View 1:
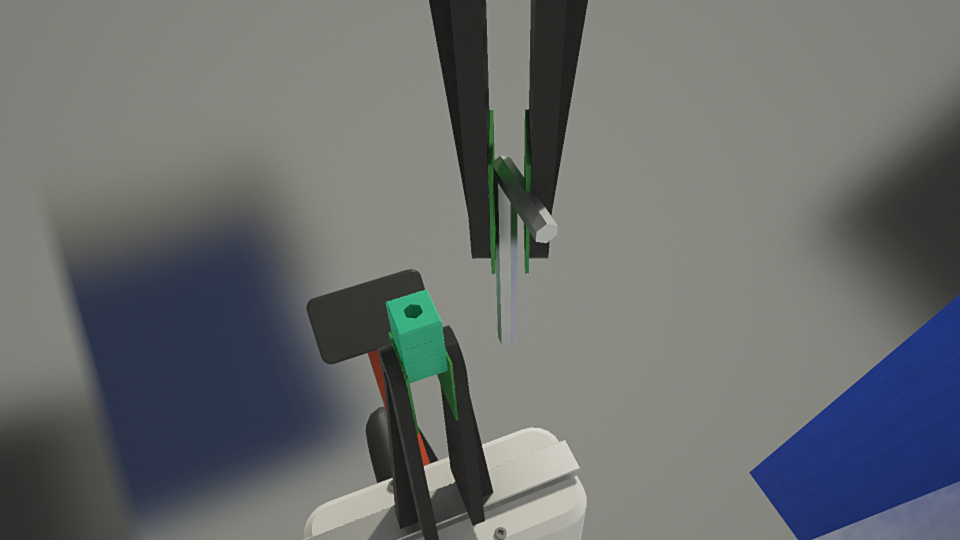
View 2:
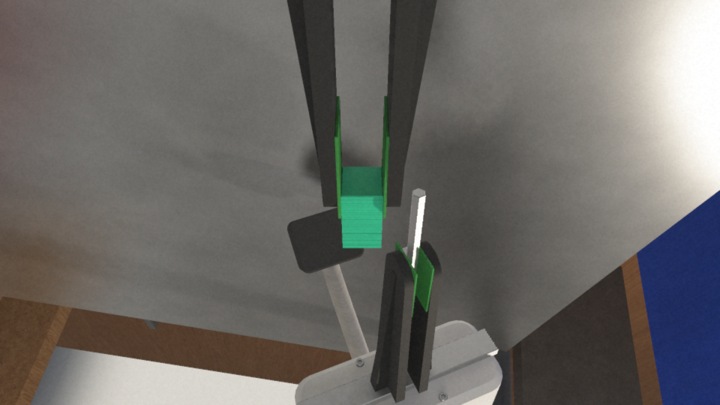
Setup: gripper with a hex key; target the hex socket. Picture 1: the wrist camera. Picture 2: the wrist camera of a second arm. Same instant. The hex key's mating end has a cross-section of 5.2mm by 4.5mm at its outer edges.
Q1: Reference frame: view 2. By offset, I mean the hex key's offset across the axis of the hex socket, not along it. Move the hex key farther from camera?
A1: No
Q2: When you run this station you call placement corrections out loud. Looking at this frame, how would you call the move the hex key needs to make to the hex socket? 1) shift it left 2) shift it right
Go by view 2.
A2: 1
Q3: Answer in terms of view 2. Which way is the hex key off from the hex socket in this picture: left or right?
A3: right
